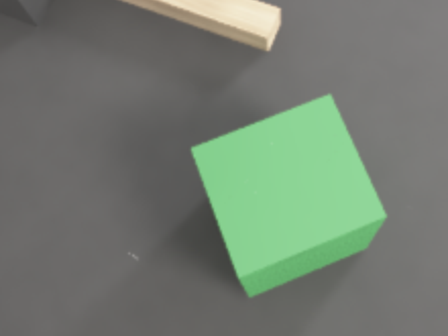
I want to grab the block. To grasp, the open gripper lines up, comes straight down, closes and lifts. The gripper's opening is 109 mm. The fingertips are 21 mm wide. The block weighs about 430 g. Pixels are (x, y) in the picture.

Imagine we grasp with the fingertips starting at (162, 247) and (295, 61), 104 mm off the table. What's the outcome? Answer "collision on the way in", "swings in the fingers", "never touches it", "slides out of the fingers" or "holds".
never touches it
